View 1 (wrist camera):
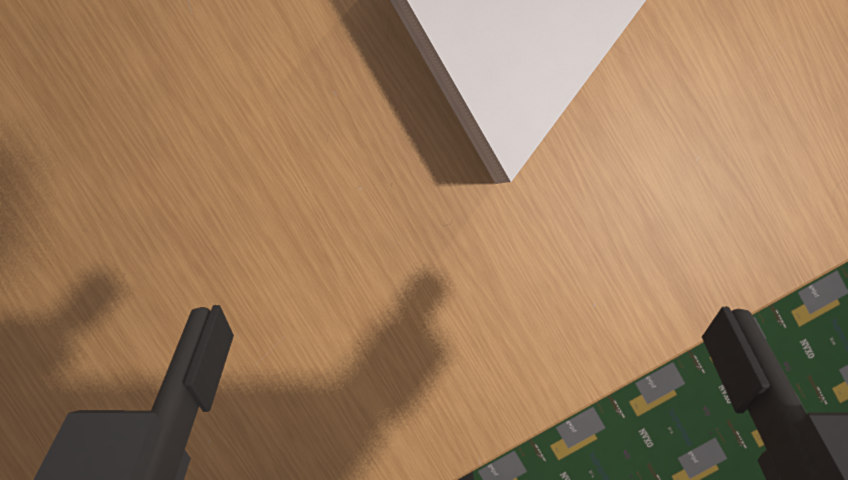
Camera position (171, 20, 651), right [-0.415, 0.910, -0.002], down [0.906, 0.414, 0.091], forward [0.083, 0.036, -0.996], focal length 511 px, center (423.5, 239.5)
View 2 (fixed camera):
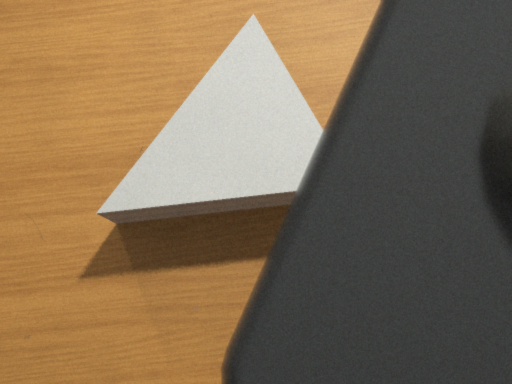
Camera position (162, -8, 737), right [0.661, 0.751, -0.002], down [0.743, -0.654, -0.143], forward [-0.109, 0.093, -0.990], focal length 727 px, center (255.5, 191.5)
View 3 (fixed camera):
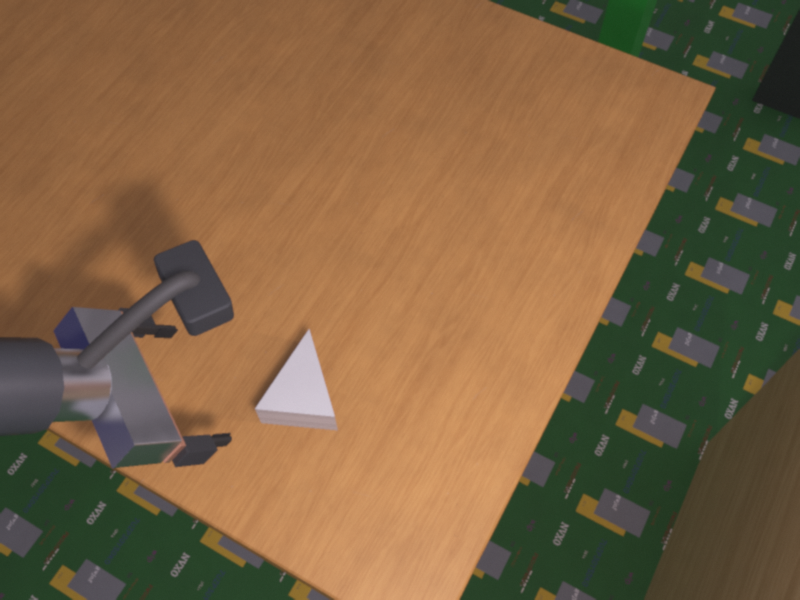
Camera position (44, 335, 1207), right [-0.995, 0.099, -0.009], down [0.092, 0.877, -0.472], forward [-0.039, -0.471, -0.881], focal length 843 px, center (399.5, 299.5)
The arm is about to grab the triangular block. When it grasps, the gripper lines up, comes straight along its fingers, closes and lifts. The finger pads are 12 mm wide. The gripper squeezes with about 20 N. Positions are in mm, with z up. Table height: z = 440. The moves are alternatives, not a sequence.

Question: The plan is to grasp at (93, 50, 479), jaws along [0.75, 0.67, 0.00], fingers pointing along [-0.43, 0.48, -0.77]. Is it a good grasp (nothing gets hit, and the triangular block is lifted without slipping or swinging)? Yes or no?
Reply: No

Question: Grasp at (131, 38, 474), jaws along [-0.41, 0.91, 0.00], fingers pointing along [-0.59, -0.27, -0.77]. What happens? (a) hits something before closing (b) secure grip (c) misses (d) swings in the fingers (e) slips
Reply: e

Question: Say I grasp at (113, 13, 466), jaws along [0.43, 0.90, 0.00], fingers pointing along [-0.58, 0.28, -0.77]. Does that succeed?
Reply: Yes
